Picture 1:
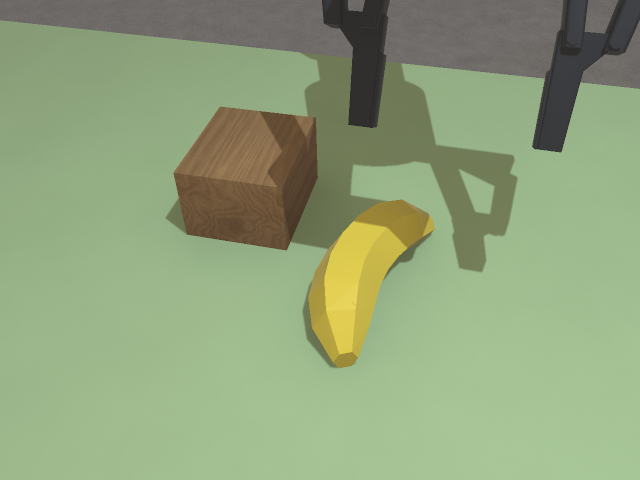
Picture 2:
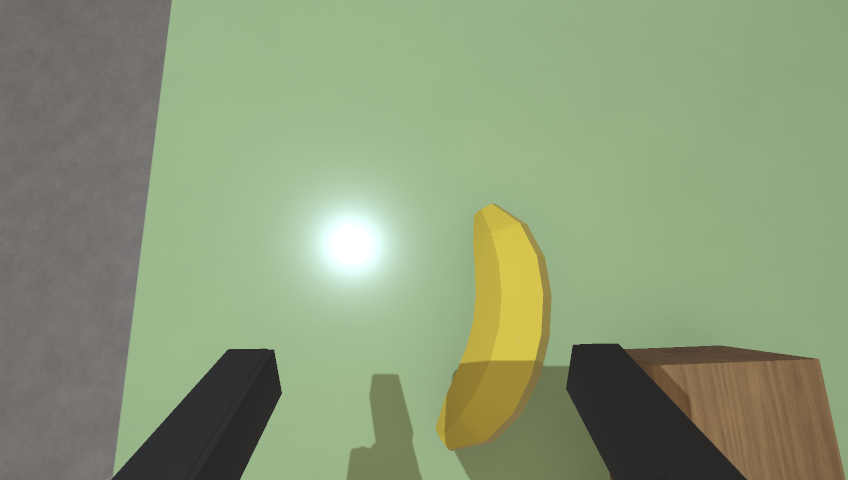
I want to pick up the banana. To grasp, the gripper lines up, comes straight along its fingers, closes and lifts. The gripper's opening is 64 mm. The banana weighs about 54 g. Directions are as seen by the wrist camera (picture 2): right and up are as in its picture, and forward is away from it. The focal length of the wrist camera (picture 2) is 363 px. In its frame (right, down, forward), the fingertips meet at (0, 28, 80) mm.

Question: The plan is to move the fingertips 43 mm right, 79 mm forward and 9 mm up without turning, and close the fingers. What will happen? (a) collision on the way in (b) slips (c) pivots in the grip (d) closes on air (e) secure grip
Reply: e
